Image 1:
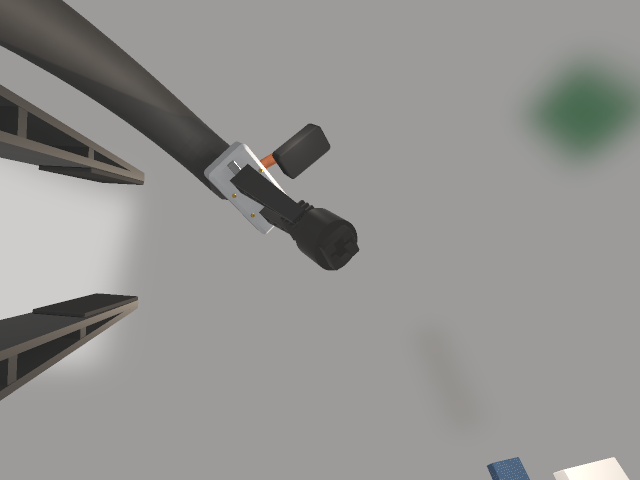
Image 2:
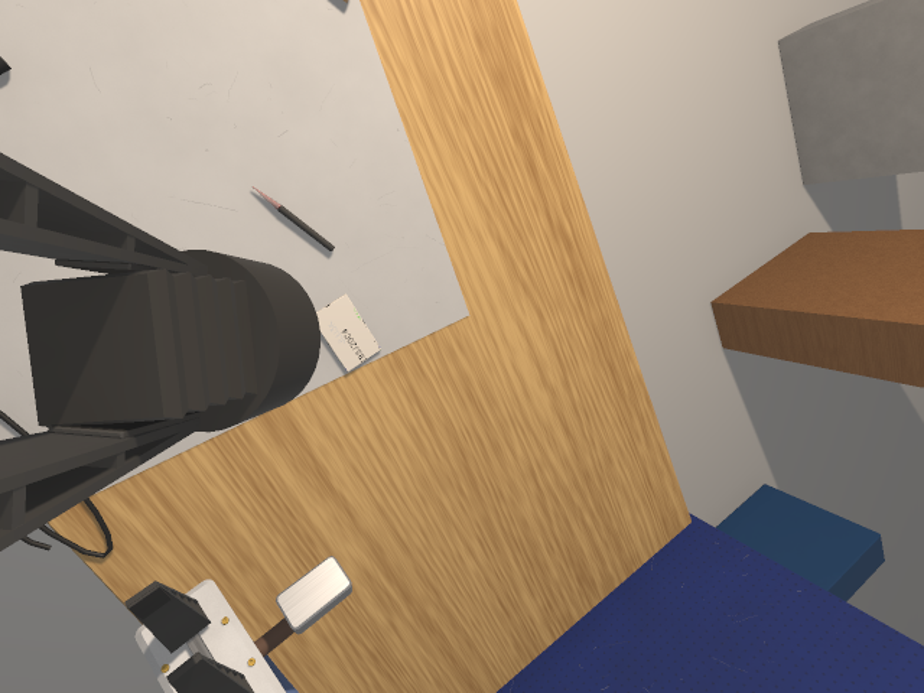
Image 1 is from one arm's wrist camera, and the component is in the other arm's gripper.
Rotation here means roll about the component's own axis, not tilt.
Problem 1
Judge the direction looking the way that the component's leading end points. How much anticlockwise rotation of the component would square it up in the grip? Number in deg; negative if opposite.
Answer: -8.2
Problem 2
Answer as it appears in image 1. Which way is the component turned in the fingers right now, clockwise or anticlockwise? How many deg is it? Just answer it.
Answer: clockwise, 8.2°
